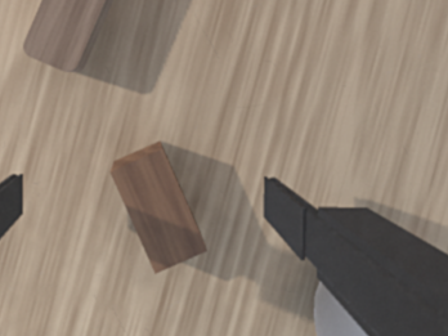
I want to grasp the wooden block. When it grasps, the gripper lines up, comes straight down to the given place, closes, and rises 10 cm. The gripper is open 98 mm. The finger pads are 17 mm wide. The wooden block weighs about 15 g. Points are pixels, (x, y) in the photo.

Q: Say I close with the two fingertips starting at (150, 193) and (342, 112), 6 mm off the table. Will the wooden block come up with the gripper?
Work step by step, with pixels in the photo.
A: Way in: a finger hits the wooden block at (158, 221).
Answer: No.
